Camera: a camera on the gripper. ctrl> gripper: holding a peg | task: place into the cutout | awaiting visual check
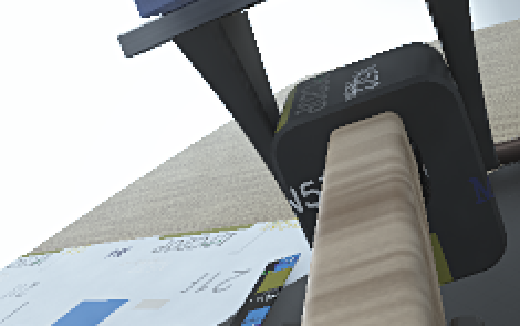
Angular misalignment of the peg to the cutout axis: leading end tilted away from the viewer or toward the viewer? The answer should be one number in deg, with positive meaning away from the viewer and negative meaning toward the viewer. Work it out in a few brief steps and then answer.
If it were straight, the peg would be seen about 20° from end-on
It's seen about 17° from end-on
Its back end leans 20 - 17 = 3° toward the viewer, so its leading end points away from the viewer
=> 3
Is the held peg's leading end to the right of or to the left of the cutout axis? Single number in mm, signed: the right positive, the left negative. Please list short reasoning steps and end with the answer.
Leading end at [373, 154], cutout at [384, 182]
Gap along the axis ≈ 1.8 mm
Pushed straight in, it lands at [373, 151]
Its miss has a component of 9.3 px to the left
Scale that way ≈ 4.98 px/mm
Offset = 9.3 / 4.98 = 1.9 mm
=> -1.9
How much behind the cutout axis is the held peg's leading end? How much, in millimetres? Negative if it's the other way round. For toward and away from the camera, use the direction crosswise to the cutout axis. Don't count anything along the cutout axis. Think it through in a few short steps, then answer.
Leading end at [373, 154], cutout at [384, 182]
Gap along the axis ≈ 1.8 mm
Pushed straight in, it lands at [373, 151]
Its miss has a component of 31.7 px toward the viewer
Scale that way ≈ 4.65 px/mm
Offset = 31.7 / 4.65 = 6.8 mm
=> -6.8
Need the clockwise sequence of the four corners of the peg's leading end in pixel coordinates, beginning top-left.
[325, 132], [397, 108], [421, 176], [351, 199]
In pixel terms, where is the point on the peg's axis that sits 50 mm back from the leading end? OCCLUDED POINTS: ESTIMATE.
[376, 261]
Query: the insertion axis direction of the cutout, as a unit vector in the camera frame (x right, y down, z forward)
[-0.01, -0.49, 0.87]
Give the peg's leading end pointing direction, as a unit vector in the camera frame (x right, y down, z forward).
[-0.01, -0.46, 0.89]
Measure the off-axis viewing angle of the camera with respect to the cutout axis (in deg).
22 degrees
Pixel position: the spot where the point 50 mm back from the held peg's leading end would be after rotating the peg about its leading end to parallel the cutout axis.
[379, 274]
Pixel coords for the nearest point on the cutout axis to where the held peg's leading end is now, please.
[385, 185]
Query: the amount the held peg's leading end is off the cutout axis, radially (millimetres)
7.1 mm
